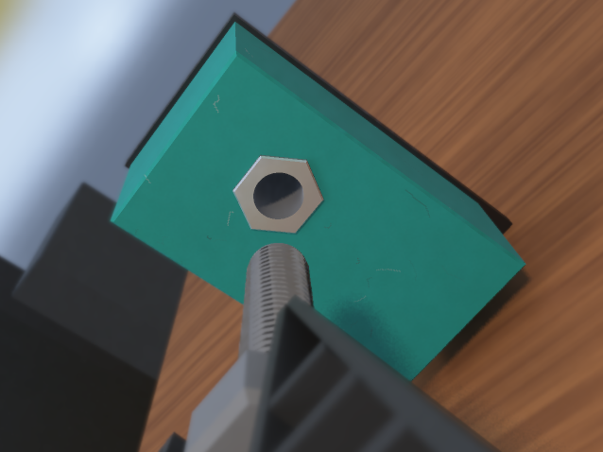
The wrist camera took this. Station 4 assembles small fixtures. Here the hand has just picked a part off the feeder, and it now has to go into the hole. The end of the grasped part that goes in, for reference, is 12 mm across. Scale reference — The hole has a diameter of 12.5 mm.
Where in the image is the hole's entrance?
[278, 196]

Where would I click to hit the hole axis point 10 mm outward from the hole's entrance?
[281, 212]

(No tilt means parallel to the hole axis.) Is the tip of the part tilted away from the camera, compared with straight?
Yes

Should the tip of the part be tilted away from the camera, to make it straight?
No

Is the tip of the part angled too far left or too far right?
Too far right

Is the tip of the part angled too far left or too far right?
Too far right

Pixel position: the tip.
[278, 270]

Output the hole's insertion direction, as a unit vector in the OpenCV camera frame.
[-0.04, -0.38, 0.93]

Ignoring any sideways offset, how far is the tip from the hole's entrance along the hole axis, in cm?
4.19 cm

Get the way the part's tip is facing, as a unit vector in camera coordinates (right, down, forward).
[0.02, -0.25, 0.97]

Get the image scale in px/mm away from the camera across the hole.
3.8

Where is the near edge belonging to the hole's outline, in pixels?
[275, 172]

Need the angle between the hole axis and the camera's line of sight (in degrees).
23 degrees

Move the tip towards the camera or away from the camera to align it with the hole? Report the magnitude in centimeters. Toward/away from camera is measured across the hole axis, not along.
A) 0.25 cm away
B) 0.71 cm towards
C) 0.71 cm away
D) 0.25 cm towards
A

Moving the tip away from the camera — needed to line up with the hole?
Yes
